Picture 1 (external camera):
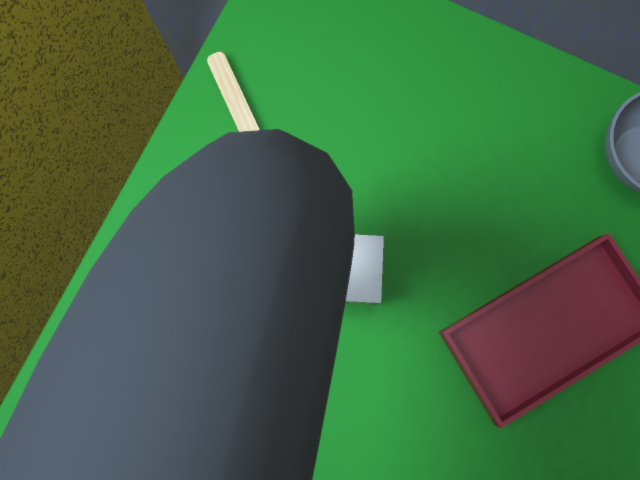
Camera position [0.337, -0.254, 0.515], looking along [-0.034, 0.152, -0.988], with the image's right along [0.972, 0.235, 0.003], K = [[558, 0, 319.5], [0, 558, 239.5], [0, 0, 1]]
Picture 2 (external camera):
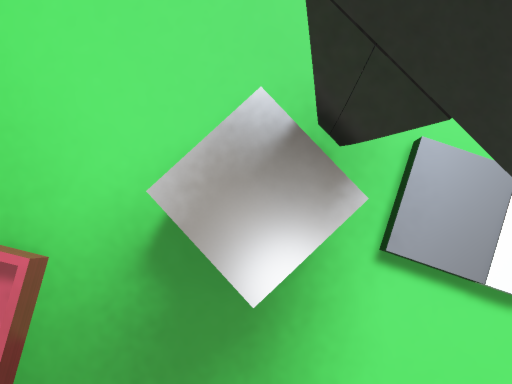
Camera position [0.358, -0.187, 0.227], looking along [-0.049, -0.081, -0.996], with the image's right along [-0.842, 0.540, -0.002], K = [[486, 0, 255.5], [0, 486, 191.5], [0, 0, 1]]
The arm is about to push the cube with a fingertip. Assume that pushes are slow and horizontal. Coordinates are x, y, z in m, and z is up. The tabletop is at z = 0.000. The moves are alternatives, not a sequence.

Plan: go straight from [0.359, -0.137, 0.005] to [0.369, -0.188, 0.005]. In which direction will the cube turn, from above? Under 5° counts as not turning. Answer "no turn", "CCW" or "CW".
CW

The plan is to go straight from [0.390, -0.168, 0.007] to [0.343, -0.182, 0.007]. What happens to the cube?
It slides, and turns counterclockwise by about 25° (seen from above).
